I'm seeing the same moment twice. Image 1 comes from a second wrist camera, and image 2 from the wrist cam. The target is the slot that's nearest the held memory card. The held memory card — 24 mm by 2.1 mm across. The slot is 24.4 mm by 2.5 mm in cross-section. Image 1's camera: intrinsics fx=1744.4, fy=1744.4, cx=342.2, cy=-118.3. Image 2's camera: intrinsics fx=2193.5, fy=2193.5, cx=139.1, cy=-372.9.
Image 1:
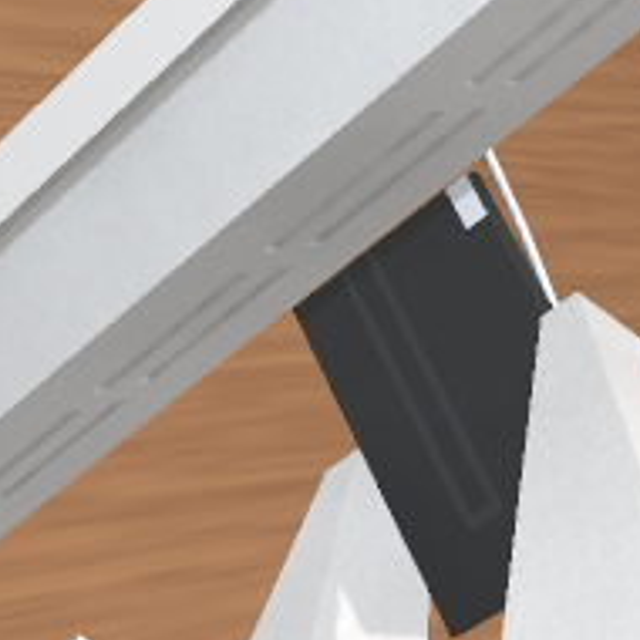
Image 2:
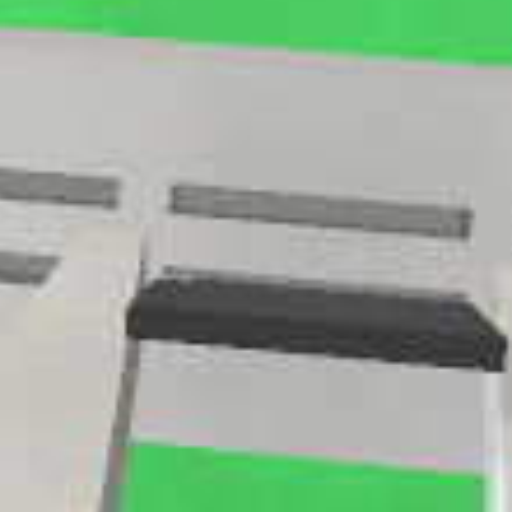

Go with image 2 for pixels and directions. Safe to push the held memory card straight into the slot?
Yes. It's lined up and straight, so guide it straight in.
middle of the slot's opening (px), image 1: (352, 183)
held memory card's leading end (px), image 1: (381, 241)
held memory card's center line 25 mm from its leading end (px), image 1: (514, 499)
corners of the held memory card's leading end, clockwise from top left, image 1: (291, 308), (464, 172), (477, 170), (305, 305)
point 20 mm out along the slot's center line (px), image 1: (454, 379)
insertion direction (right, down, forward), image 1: [-0.44, -0.79, 0.43]
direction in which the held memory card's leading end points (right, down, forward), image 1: [-0.44, -0.79, 0.42]
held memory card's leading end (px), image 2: (314, 303)
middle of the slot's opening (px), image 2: (314, 295)
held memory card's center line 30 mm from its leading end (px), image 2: (314, 335)
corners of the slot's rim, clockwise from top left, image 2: (164, 266), (468, 293), (466, 325), (161, 297)
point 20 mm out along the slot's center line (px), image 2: (313, 315)
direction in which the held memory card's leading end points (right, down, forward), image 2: [0.08, 0.23, 0.97]
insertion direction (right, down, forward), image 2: [0.08, 0.22, 0.97]
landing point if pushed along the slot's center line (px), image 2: (314, 297)
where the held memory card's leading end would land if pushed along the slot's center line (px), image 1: (352, 183)

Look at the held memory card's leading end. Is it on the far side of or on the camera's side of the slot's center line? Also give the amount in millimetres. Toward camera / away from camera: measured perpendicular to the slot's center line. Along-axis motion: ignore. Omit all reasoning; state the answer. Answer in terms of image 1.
0 mm

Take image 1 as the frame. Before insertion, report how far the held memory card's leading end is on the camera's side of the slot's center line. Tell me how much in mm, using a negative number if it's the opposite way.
0
